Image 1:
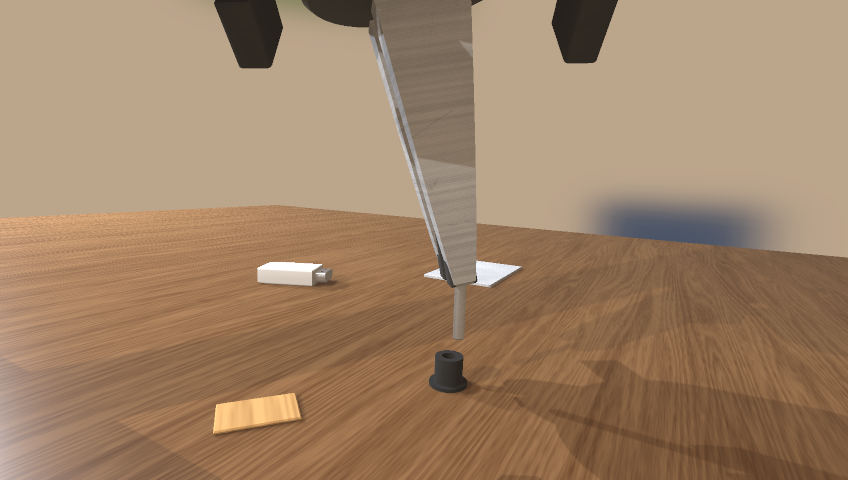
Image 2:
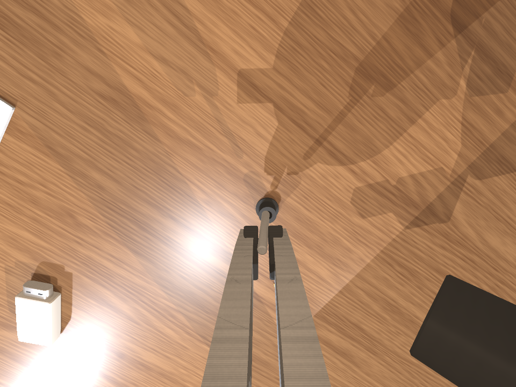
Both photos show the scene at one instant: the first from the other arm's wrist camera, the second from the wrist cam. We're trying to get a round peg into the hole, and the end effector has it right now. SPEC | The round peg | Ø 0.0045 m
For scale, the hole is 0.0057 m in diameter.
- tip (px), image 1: (458, 338)
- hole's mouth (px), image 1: (449, 355)
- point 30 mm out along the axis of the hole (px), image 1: (453, 280)
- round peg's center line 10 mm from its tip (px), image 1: (459, 313)
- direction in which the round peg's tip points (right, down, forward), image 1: [-0.03, 1.00, 0.09]
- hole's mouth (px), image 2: (267, 215)
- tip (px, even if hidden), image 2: (265, 213)
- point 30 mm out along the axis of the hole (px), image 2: (268, 238)
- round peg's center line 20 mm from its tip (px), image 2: (264, 228)
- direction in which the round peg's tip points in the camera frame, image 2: [0.06, -0.31, 0.95]
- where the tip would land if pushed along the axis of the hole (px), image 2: (265, 209)
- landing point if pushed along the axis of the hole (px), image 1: (457, 354)
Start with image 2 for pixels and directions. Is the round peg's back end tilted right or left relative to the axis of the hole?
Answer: left
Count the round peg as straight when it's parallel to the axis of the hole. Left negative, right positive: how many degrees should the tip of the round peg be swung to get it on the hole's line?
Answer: -3.0°
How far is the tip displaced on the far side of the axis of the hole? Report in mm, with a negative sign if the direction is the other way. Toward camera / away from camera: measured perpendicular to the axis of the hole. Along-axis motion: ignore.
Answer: -4
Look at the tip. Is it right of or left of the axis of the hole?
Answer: left
